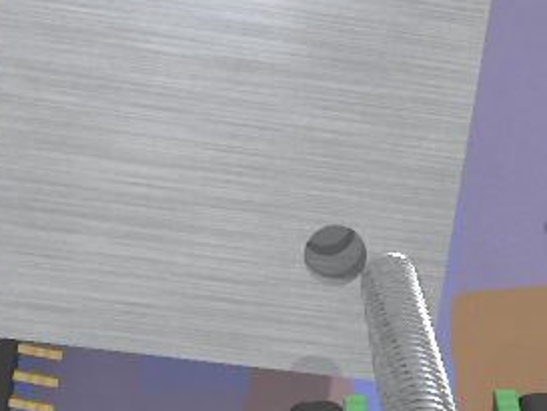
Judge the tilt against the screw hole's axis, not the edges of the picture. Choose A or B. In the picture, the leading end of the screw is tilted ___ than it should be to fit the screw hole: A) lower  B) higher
B

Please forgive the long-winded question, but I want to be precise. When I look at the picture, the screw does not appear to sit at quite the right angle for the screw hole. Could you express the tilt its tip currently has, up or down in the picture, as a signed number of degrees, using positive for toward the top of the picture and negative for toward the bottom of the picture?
+8°

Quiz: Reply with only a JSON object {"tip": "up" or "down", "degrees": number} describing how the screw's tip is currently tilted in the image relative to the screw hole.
{"tip": "up", "degrees": 8}

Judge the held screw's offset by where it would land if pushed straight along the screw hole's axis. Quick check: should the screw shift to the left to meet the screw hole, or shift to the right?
It should shift to the left.
